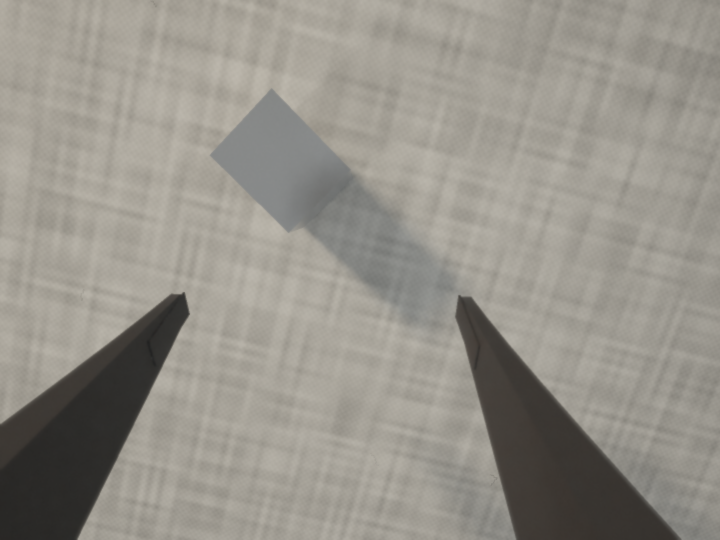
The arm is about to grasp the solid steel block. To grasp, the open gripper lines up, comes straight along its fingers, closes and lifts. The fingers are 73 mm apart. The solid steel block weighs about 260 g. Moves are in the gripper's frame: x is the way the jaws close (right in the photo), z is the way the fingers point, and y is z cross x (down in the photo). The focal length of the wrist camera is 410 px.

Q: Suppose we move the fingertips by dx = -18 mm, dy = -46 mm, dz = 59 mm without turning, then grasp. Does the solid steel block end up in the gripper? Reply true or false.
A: false
